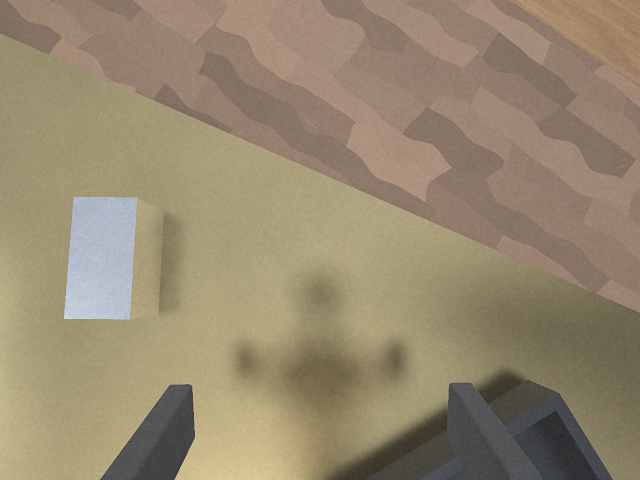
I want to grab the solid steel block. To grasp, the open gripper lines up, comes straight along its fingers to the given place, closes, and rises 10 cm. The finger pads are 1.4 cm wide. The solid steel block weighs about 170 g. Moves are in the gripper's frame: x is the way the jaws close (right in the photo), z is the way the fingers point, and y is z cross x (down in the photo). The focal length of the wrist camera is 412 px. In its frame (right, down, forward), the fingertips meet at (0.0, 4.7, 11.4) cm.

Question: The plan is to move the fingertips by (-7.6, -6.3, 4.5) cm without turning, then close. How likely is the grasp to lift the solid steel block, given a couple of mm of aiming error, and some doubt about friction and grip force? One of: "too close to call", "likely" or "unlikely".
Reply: too close to call
